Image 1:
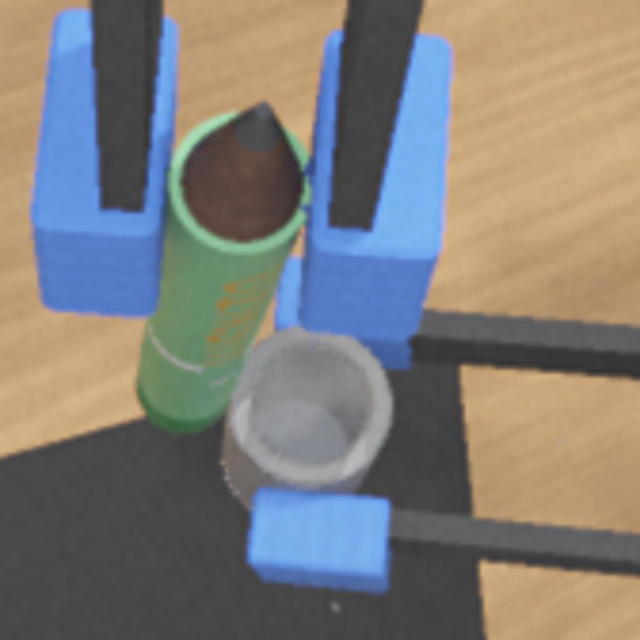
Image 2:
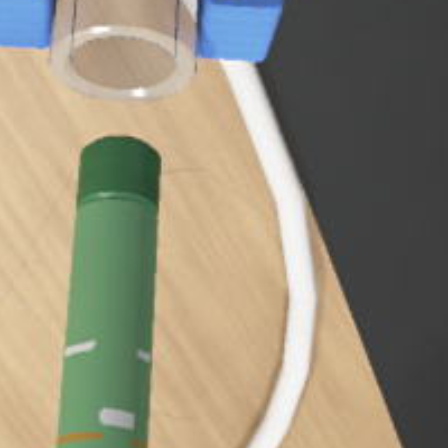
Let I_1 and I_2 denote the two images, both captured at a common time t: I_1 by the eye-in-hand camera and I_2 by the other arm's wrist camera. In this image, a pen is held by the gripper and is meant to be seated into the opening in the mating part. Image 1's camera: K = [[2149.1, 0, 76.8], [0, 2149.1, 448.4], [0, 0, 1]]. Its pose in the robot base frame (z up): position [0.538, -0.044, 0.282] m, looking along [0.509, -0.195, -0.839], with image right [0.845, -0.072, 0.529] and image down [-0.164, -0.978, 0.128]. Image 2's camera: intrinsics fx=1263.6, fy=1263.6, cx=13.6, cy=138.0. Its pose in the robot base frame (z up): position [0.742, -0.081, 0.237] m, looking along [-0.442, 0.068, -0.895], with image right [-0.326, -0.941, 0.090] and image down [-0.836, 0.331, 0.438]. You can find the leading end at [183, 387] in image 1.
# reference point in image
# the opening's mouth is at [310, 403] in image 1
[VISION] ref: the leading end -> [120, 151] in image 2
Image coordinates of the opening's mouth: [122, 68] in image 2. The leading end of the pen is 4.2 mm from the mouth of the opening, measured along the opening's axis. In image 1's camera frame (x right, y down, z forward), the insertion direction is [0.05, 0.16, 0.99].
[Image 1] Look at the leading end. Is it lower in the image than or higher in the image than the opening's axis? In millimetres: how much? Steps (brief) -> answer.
Leading end at [183, 387], opening at [310, 403]
Gap along the axis ≈ 4.2 mm
Pushed straight in, it lands at [183, 394]
Its miss has a component of 10.6 px up in the image
Scale that way ≈ 9.06 px/mm
Offset = 10.6 / 9.06 = 1.2 mm
Answer: higher, 1.2 mm
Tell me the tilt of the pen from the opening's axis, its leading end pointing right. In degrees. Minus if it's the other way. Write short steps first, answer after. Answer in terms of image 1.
Leading end at [183, 387]
50 mm back along its center line: [214, 277]
If it were straight, that would be at [182, 273]
The difference has a component of 32.4 px right
At about 11.95 px/mm, that's 32.4 / 11.95 = 2.7 mm
Its back end leans asin(2.7 / 50) = 3° that way, so its leading end points left
Answer: -3
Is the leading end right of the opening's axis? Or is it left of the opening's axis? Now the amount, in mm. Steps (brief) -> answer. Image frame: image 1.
Leading end at [183, 387], opening at [310, 403]
Gap along the axis ≈ 4.2 mm
Pushed straight in, it lands at [183, 394]
Its miss has a component of 126.7 px left
Scale that way ≈ 9.24 px/mm
Offset = 126.7 / 9.24 = 13.7 mm
Answer: left, 13.7 mm
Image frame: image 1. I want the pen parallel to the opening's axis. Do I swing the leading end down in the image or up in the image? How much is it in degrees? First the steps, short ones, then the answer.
Leading end at [183, 387]
50 mm back along its center line: [214, 277]
If it were straight, that would be at [182, 273]
The difference has a component of 3.8 px down in the image
At about 11.61 px/mm, that's 3.8 / 11.61 = 0.3 mm
Its back end leans asin(0.3 / 50) = 0° that way
Answer: 0 degrees
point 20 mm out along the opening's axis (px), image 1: [321, 367]
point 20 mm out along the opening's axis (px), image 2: [112, 223]
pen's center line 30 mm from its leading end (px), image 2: [106, 377]
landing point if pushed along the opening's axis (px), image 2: [122, 122]
